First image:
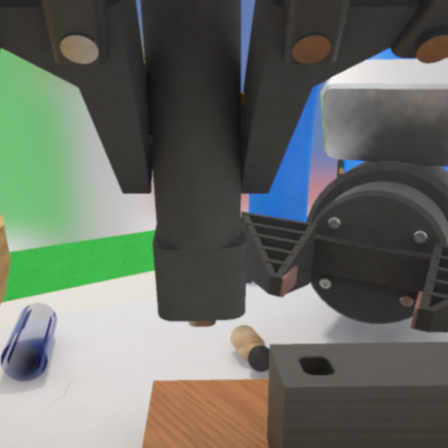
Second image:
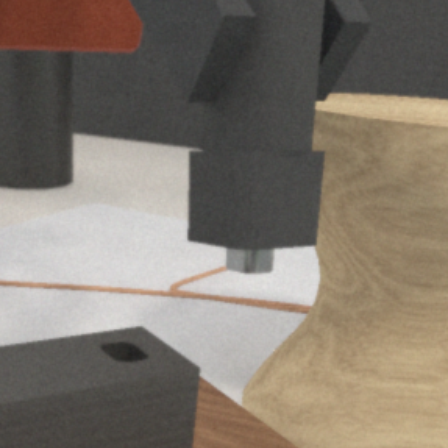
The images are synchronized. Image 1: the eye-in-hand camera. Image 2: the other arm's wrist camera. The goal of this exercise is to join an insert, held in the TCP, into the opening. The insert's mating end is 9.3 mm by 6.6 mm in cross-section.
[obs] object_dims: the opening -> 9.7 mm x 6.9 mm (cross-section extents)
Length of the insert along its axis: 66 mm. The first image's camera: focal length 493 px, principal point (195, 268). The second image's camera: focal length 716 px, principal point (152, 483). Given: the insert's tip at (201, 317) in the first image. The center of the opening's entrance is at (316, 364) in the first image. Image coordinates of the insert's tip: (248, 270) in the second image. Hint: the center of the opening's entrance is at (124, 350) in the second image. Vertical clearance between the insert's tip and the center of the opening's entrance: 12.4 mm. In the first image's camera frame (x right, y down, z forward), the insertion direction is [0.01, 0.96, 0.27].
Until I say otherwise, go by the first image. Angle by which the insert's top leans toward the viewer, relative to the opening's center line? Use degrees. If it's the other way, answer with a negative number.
9
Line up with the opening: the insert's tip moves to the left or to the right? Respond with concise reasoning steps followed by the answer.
Bottom at (201, 317), opening at (316, 364)
Gap along the axis ≈ 12.4 mm
Pushed straight in, it lands at (202, 366)
Its miss has a component of 113.8 px to the left
Scale that way ≈ 4.31 px/mm
Offset = 113.8 / 4.31 = 26.4 mm
Answer: Right
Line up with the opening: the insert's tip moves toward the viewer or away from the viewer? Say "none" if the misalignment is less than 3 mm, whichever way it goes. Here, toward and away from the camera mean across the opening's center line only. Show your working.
The first image: bottom at (201, 317), opening at (316, 364)
The second image: bottom at (248, 270), opening at (124, 350)
Let g be the gap along the axis, d the offset away from the first image's camera, and s the offset to the right in the first image
s ≈ -26.4 mm
In the first image it looks 8.1 mm out along the axis: 0.9 g + 0.43 d + 0.05 s = 8.1
In the second image it looks 16.3 mm out along the axis: 0.92 g - 0.36 d - 0.13 s = 16.3
Solving: g = 12.4 mm, d = -4.1 mm
Answer: Away
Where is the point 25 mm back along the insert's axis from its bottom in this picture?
(198, 211)
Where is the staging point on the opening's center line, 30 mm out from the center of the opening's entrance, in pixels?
(323, 239)
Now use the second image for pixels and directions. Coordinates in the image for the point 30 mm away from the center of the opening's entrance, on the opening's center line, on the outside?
(130, 178)
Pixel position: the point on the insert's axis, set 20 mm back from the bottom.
(255, 156)
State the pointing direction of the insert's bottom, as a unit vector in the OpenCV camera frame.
[0.00, 0.91, 0.42]
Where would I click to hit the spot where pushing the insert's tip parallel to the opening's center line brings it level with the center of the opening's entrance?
(240, 331)
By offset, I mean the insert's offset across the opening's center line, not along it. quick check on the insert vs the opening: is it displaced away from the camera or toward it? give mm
away from the camera, 14.7 mm
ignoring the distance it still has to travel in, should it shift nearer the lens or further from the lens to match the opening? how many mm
nearer the lens, 14.7 mm
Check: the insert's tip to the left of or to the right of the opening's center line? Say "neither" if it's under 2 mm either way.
Right
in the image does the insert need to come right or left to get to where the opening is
left
